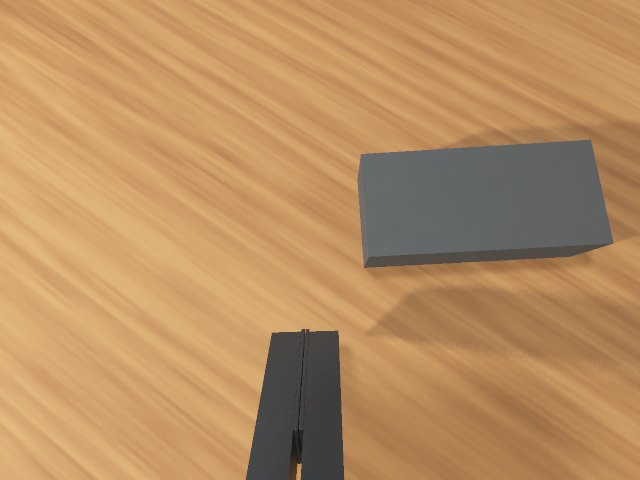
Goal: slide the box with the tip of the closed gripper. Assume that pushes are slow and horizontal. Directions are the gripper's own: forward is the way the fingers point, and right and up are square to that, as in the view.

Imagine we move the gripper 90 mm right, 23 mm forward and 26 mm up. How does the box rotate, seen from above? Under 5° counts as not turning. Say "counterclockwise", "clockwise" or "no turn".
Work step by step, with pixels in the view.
The push goes from [306, 344] to [578, 228].
In the view, it goes mostly right.
The center of mass is at [470, 207]. Projected to the push's height, it's at [476, 201].
The push's line passes below the center of mass.
Pushing right, below the center of mass, turns it counterclockwise.
Answer: counterclockwise

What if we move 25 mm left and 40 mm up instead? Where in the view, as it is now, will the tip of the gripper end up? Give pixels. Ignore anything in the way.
[204, 236]

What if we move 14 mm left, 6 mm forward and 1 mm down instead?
[265, 334]
